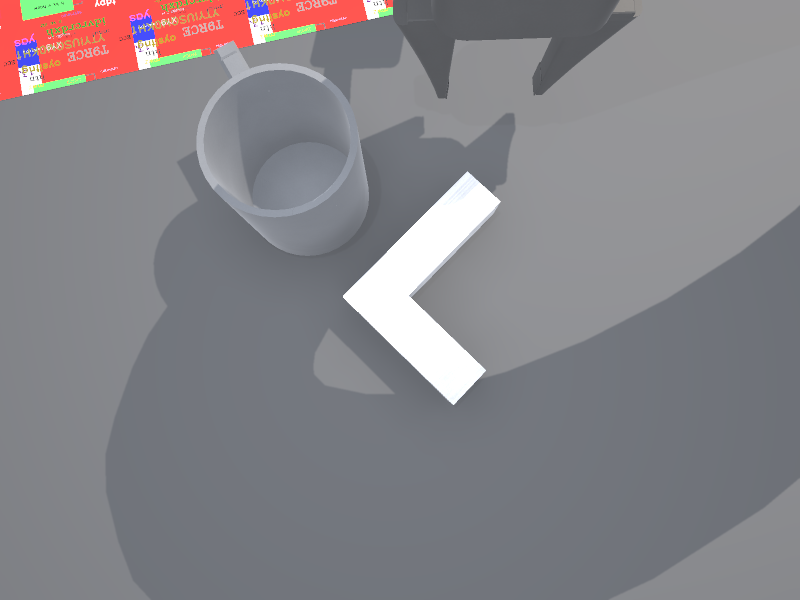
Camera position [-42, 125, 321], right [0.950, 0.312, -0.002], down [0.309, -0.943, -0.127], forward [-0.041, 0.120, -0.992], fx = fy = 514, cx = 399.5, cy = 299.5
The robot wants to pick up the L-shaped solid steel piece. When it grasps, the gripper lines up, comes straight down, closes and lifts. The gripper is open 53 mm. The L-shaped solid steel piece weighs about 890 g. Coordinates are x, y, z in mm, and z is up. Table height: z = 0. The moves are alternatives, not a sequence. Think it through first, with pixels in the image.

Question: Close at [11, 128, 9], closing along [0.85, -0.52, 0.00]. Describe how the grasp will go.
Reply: Open fingertips: [458, 355] and [516, 423]
Their height above the table: 9 mm
Way in: a finger hits the L-shaped solid steel piece at [452, 360].
Answer: A finger hits the L-shaped solid steel piece on the way in.

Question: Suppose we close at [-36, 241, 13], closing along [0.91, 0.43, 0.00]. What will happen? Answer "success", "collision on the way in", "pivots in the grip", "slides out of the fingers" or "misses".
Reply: Open fingertips: [426, 196] and [511, 185]
Their height above the table: 13 mm
Way in: clear.
The fingers overlap it by 12 mm from their tips.
They meet a corner or a slope.
That's too steep for friction to hold.
Answer: slides out of the fingers
